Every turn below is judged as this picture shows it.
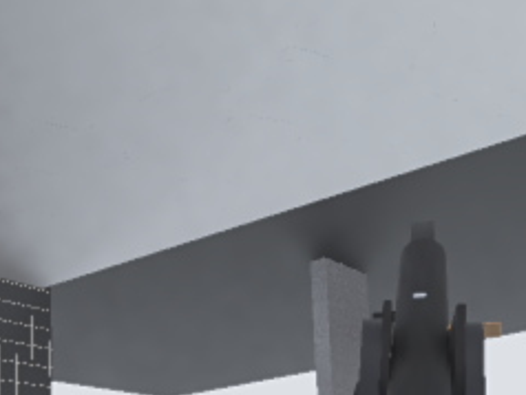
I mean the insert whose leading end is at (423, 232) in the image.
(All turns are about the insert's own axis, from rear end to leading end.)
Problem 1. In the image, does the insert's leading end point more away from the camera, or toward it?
Away
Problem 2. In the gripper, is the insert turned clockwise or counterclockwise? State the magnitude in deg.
Counterclockwise, 9°
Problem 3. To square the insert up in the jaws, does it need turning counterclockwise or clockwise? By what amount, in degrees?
Clockwise, 9°
